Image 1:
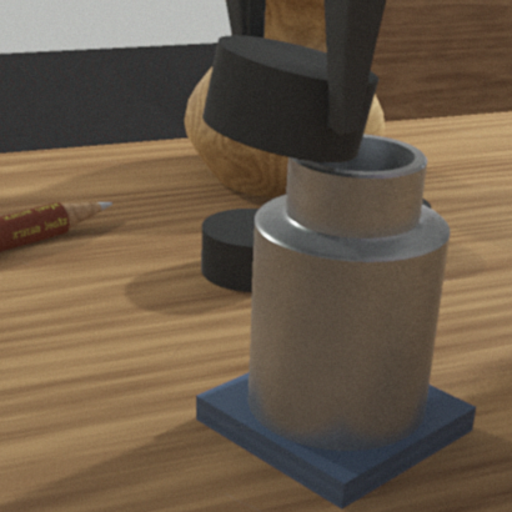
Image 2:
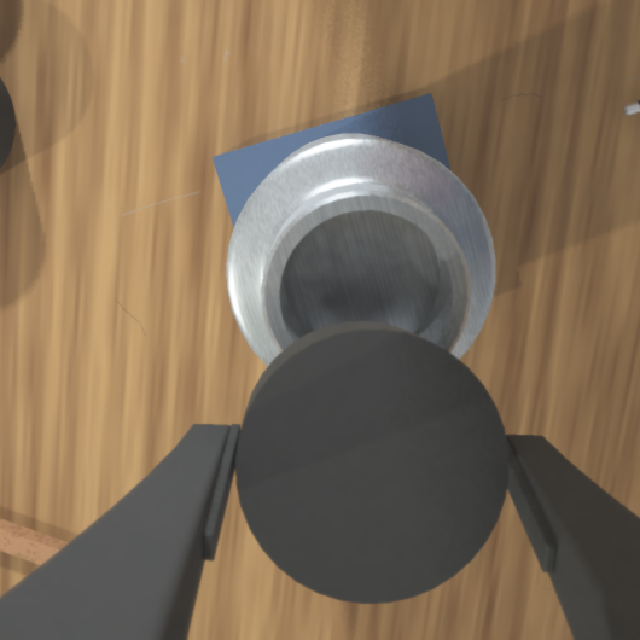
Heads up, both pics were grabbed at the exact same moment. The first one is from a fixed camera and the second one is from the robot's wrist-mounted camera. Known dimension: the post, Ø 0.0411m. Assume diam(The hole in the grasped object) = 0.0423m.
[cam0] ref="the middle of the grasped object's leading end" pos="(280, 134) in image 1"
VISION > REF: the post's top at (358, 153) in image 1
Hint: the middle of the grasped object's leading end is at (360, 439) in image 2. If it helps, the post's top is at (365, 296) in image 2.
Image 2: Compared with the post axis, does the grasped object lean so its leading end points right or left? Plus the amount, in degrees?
5° left

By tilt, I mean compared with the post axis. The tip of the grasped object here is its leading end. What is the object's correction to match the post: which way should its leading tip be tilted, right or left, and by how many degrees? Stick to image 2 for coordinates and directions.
Right, 5 degrees
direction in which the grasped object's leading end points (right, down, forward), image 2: [-0.04, -0.01, 1.00]
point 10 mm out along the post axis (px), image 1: (361, 119)

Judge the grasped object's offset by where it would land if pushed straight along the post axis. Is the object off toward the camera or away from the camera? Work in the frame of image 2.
away from the camera
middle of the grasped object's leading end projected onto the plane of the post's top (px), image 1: (279, 162)
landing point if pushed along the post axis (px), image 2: (358, 423)
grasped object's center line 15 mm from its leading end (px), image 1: (293, 81)
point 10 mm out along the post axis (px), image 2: (368, 308)
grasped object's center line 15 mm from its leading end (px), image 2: (369, 457)
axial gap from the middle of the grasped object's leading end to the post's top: 8 mm

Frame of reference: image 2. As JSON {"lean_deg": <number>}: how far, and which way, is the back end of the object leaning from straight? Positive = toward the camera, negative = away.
{"lean_deg": 10}

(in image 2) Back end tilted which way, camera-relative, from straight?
Toward the camera.

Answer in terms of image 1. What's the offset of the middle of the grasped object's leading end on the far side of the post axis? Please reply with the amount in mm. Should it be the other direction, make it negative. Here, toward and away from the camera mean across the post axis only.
-13

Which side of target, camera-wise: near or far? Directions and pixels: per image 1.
Near.
